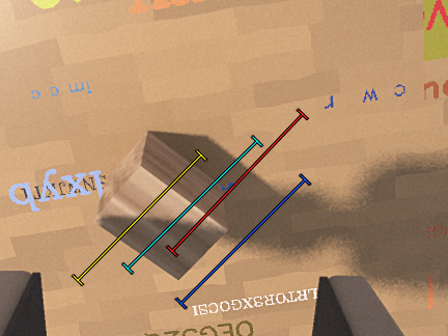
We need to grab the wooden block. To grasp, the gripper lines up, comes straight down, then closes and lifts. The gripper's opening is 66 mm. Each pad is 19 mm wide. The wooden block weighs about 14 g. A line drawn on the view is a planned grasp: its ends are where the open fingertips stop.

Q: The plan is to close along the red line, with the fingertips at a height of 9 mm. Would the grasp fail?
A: No.
